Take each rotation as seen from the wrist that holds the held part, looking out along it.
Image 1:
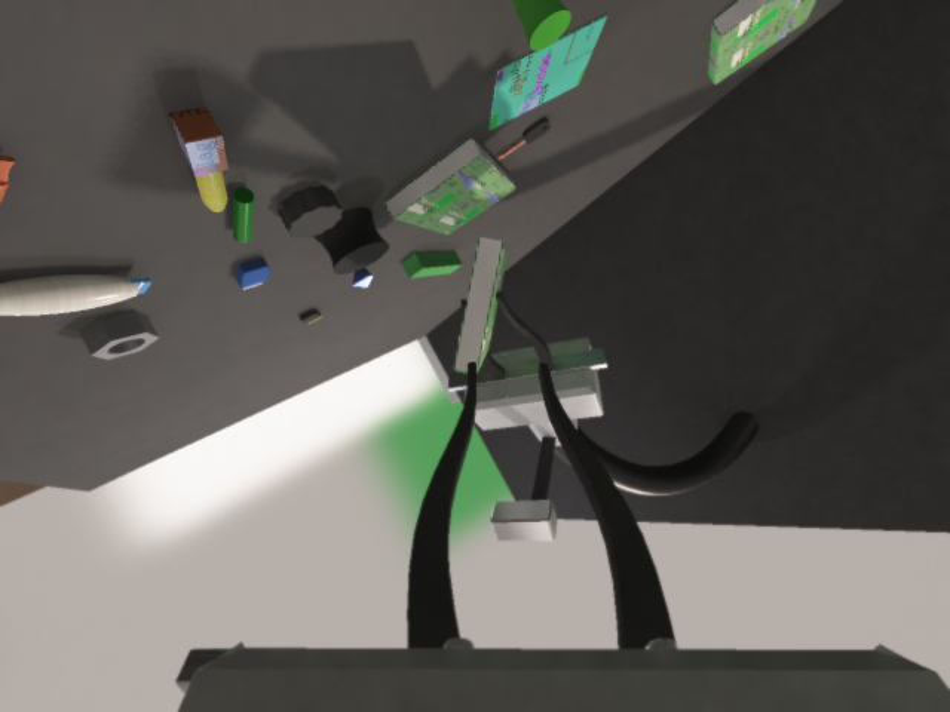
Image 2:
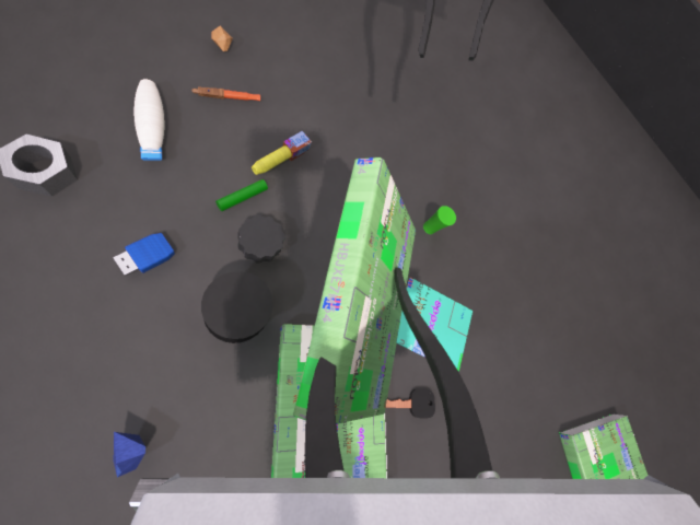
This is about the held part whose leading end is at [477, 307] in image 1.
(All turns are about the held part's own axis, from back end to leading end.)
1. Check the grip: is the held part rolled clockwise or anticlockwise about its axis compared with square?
Anticlockwise
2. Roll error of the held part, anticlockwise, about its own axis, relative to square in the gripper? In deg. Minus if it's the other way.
23.5
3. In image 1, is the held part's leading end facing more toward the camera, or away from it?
Toward
